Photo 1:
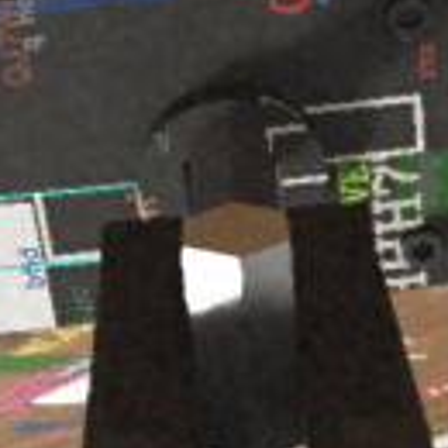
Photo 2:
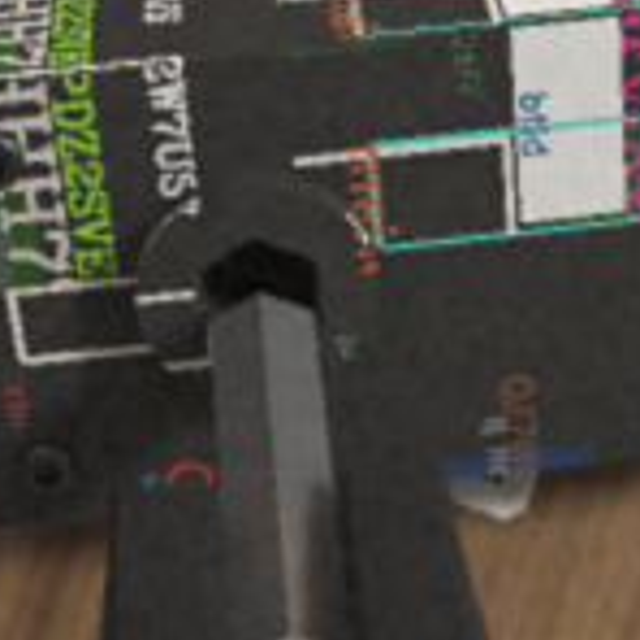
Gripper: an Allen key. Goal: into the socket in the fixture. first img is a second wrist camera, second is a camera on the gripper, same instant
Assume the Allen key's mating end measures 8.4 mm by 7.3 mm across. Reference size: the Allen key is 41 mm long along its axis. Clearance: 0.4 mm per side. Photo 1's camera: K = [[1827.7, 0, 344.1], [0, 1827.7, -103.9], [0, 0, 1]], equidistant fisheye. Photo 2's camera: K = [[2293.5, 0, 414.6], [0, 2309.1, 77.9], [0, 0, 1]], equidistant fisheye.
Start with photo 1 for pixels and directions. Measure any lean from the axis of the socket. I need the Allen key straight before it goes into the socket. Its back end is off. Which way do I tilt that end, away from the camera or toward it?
Away from the camera.
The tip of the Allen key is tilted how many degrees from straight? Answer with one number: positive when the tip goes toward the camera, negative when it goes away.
-7°
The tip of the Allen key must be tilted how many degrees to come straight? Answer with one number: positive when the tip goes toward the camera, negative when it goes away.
+7°
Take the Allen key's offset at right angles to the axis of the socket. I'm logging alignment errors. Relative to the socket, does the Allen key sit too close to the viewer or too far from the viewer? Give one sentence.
It sits too close to the viewer.
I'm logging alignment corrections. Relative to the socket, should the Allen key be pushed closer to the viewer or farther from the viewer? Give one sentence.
It should be pushed farther from the viewer.
